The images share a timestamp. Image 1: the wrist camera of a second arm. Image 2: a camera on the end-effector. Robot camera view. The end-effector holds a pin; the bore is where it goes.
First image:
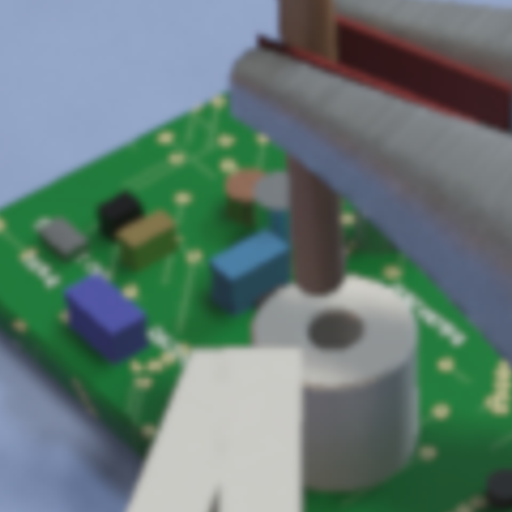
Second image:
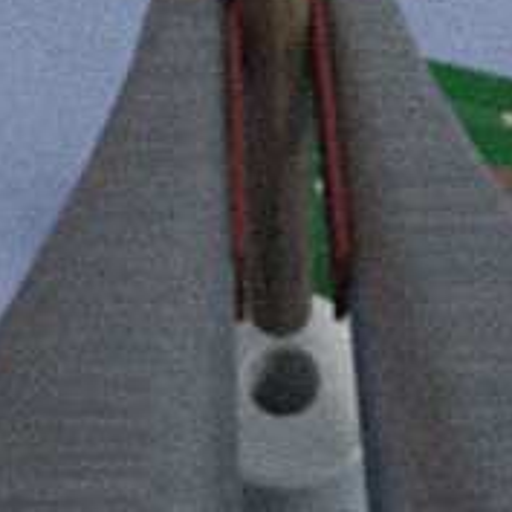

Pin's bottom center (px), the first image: [319, 278]
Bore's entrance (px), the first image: [333, 329]
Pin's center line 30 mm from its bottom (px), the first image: [307, 37]
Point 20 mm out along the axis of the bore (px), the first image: [328, 172]
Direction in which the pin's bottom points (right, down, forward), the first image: [0.04, 0.67, 0.75]
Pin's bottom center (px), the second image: [279, 306]
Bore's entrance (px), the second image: [280, 378]
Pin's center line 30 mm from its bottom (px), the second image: [273, 9]
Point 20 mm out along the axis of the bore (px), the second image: [285, 191]
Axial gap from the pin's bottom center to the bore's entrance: 6.1 mm
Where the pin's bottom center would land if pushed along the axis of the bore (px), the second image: [278, 361]
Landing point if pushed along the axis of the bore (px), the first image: [321, 324]
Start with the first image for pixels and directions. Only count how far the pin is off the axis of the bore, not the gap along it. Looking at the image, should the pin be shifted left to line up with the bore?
No
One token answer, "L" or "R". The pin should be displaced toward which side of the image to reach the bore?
R
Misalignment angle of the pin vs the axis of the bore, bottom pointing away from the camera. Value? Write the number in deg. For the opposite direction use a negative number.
+2
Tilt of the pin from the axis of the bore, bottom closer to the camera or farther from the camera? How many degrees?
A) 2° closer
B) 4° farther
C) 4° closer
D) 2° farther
D
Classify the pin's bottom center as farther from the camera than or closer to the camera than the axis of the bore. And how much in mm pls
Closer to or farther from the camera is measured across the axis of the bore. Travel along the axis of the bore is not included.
Farther, 0.7 mm
